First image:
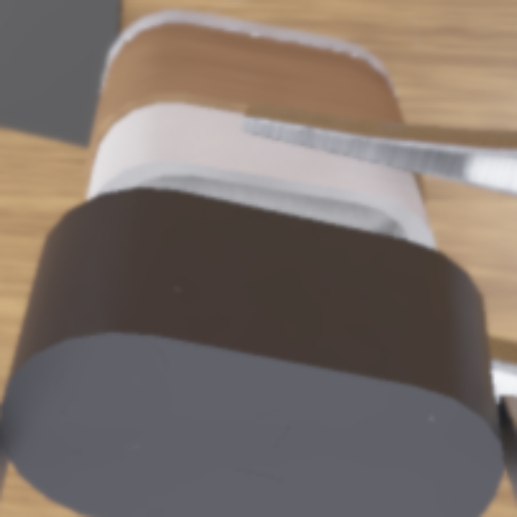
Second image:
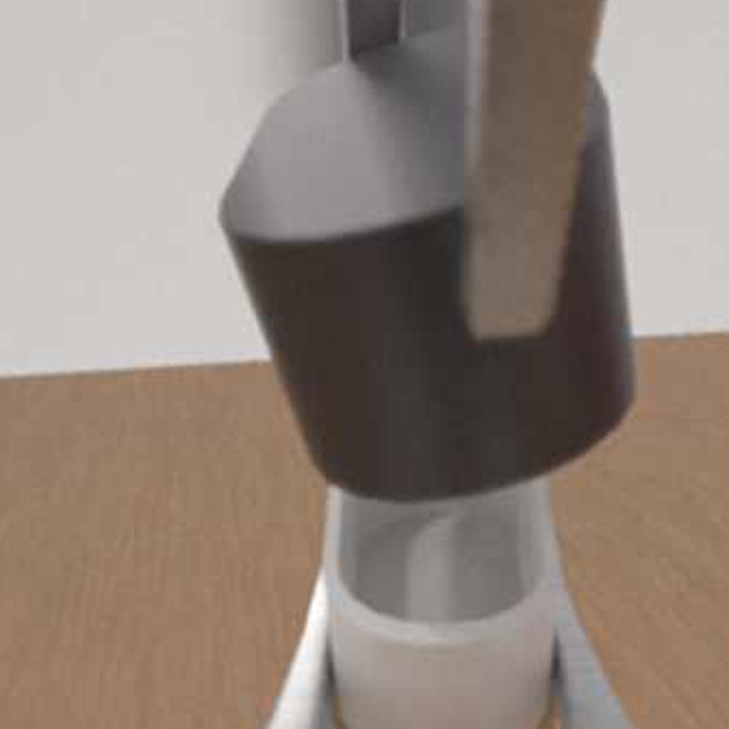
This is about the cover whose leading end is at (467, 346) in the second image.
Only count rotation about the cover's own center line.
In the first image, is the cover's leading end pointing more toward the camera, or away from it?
Away
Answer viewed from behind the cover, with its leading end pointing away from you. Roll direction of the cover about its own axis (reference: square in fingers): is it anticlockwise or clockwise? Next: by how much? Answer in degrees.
Clockwise, 12.6°
